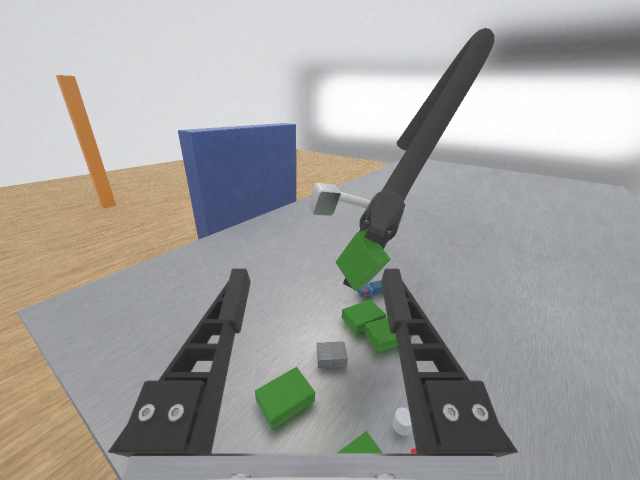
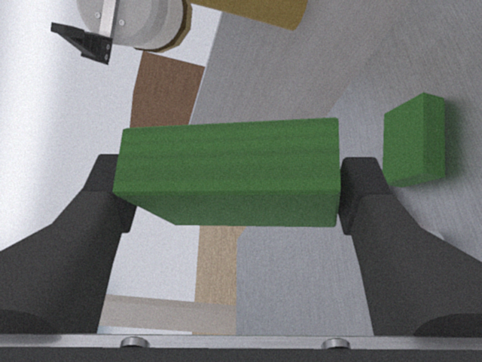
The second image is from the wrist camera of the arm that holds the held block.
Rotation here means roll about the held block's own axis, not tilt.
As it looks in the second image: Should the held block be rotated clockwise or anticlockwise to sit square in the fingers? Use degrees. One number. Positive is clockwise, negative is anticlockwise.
13.2
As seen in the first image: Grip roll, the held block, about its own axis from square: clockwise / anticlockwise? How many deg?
13.2° clockwise
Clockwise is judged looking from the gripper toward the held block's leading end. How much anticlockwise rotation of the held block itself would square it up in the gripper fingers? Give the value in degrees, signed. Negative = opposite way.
-13.2
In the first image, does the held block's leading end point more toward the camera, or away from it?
toward
